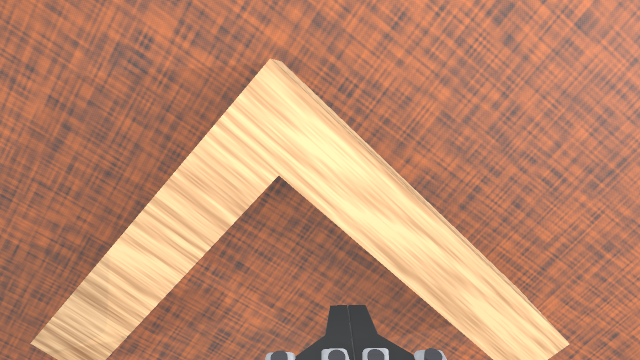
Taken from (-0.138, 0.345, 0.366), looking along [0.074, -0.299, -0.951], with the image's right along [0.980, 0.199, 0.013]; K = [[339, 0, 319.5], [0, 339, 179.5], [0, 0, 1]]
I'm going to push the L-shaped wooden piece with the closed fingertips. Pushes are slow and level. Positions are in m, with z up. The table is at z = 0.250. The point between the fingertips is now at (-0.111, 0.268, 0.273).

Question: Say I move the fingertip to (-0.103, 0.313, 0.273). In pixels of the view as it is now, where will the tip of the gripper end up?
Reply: (408, 204)

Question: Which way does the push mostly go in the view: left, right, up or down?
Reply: up

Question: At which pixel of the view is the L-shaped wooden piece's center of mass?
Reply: (300, 232)

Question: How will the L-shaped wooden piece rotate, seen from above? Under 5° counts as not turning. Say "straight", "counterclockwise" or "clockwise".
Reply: counterclockwise

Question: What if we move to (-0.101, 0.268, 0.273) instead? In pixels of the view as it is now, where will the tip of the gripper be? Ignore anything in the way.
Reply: (376, 326)

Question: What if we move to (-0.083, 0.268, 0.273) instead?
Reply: (428, 335)
